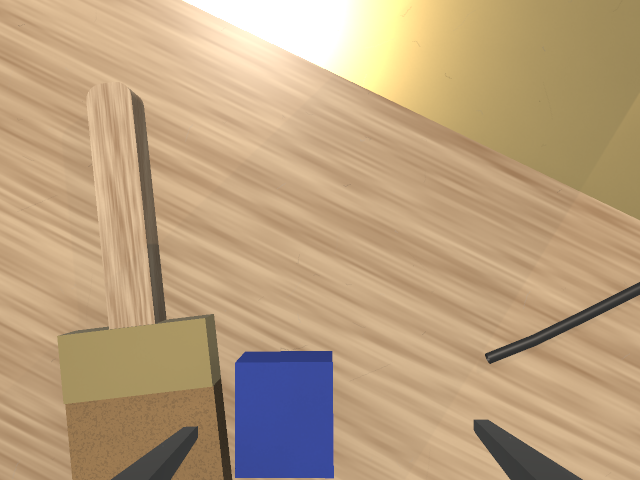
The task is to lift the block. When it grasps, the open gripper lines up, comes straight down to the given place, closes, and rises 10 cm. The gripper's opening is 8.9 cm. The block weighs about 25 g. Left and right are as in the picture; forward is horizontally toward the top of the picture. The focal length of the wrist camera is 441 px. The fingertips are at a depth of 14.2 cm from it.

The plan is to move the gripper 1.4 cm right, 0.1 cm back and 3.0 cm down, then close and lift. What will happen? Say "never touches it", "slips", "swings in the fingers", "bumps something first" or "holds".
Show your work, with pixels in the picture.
Open fingertips: [256, 405] and [485, 399]
Their height above the table: 0.6 cm
Way in: a finger hits the block at [251, 421].
Answer: bumps something first

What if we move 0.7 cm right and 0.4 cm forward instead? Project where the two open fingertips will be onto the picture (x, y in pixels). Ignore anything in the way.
[220, 418] and [496, 411]

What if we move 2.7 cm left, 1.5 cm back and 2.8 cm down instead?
[151, 441] and [380, 435]

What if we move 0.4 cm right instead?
[211, 431] and [487, 424]

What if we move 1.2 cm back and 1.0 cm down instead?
[206, 453] and [464, 447]
